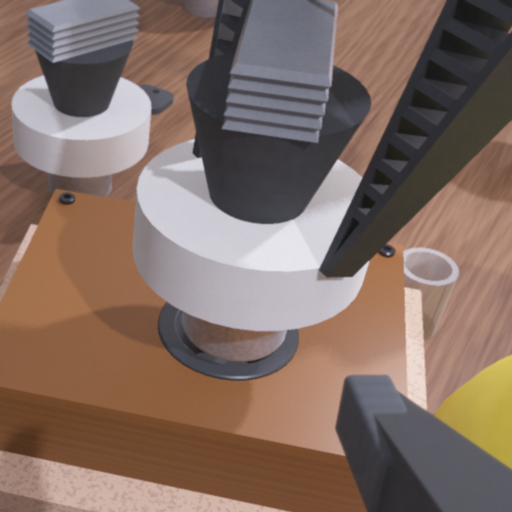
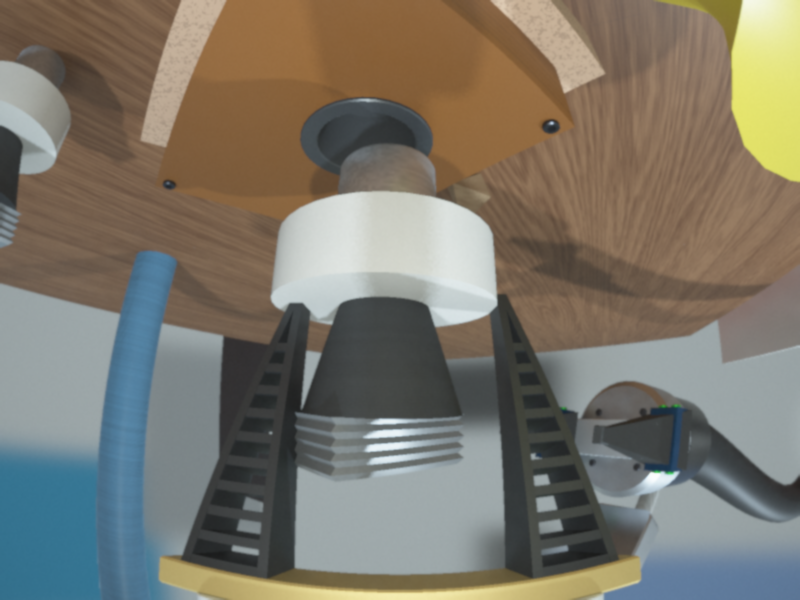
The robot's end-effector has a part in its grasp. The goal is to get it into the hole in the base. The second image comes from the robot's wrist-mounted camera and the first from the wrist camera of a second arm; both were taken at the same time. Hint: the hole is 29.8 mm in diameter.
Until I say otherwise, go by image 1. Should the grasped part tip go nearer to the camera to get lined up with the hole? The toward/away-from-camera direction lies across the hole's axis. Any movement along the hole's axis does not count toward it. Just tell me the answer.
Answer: no

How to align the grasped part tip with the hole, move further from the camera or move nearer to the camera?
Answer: further

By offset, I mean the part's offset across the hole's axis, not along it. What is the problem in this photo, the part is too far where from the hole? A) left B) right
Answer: B

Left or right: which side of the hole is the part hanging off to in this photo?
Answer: right

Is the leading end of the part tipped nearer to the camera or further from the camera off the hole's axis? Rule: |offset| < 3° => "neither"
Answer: neither

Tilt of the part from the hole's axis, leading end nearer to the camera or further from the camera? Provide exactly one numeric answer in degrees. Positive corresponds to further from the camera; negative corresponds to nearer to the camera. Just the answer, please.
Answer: -1.0
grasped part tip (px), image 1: [233, 327]
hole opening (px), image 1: [228, 326]
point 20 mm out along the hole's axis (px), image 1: [238, 272]
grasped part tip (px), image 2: [387, 170]
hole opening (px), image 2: [366, 145]
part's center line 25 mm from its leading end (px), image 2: [385, 246]
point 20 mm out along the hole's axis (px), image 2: [363, 202]
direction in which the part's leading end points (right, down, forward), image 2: [0.01, -0.97, 0.26]
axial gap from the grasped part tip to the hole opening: 6.9 mm
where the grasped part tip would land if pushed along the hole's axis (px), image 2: [388, 152]
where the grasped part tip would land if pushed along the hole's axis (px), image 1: [229, 345]
